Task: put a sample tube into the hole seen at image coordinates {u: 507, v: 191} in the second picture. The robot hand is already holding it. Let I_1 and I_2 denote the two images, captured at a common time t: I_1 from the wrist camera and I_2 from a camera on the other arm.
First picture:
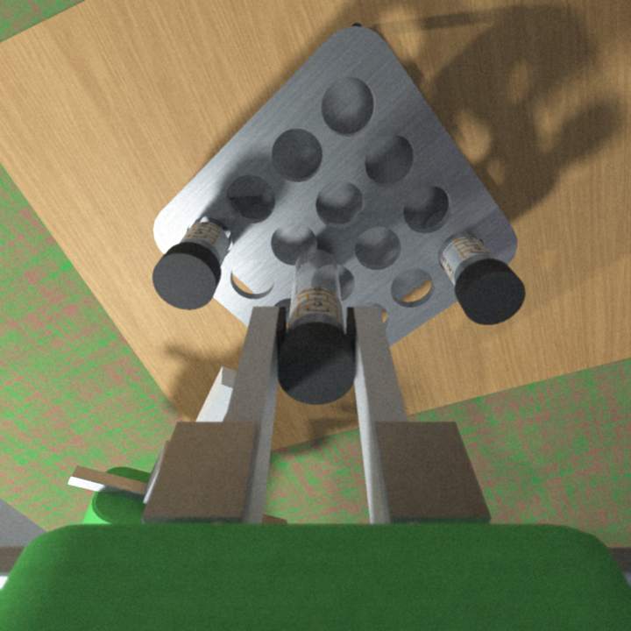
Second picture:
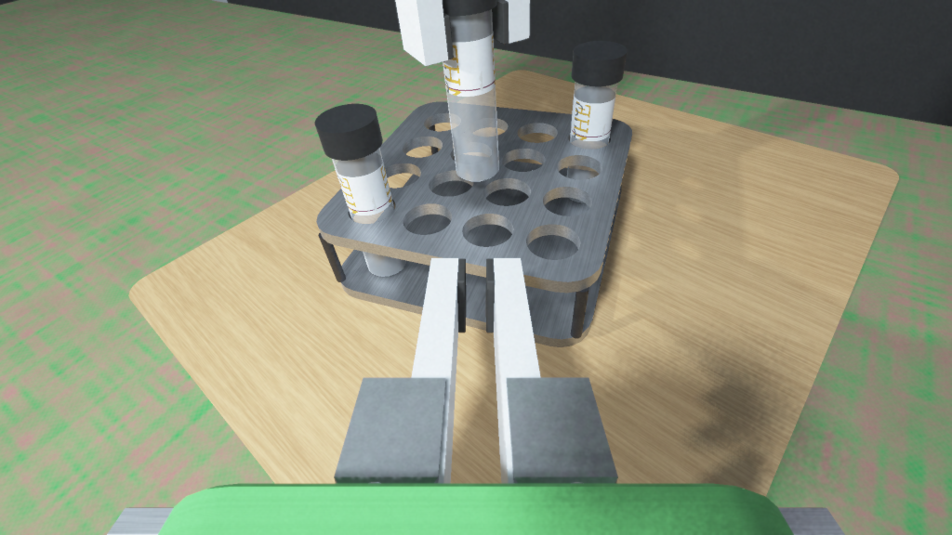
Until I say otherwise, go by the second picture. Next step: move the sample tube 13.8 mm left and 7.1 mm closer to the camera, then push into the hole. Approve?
Not yet. That move goes the wrong way. Move the sample tube 13.8 mm right and 7.1 mm closer to the camera. Then push it straight in.
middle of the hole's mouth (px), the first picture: (332, 284)
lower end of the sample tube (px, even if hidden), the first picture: (316, 268)
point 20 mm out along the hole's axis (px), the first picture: (334, 303)
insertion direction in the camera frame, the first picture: [0.00, -0.52, 0.86]
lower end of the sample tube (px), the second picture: (477, 170)
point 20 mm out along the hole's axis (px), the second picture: (506, 155)
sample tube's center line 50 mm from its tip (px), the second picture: (468, 65)
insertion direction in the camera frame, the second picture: [0.07, 0.71, 0.71]
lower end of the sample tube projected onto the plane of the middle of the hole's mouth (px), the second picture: (478, 184)
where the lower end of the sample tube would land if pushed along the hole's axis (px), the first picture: (316, 261)
